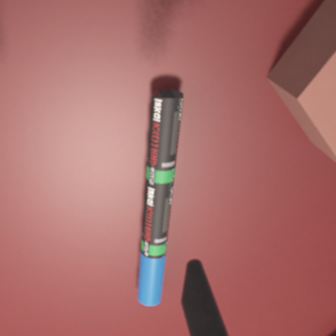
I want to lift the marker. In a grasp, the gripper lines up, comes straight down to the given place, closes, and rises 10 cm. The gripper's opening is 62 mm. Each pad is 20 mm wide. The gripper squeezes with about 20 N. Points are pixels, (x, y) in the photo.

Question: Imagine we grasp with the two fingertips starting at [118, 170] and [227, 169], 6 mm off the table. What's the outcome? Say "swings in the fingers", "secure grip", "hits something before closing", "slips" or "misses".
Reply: secure grip
